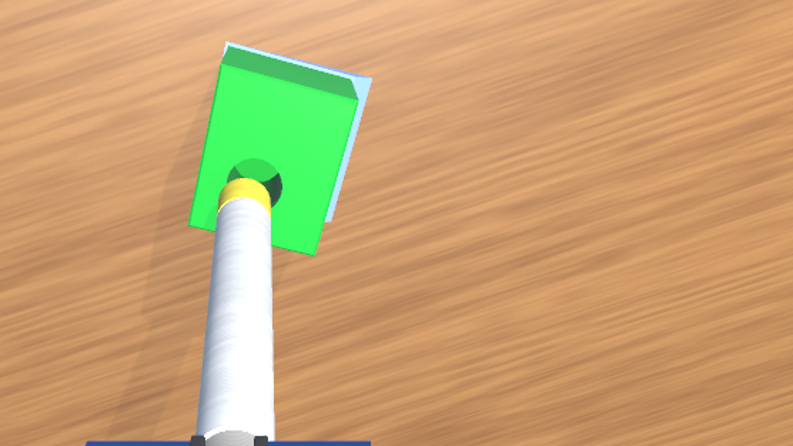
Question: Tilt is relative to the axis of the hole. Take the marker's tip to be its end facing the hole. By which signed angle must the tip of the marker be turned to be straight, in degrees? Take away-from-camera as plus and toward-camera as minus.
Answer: +7.6°
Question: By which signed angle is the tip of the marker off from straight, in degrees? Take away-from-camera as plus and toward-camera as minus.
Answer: -7.6°
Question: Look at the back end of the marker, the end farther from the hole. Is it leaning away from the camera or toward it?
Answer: Away
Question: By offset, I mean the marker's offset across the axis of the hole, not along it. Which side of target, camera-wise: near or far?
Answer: Far.
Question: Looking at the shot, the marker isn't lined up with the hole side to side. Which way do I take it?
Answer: Right
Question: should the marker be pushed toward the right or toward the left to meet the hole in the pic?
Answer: toward the right
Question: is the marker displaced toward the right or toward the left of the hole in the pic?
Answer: toward the left
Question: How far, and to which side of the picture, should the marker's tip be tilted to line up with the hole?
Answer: 2.8° to the right
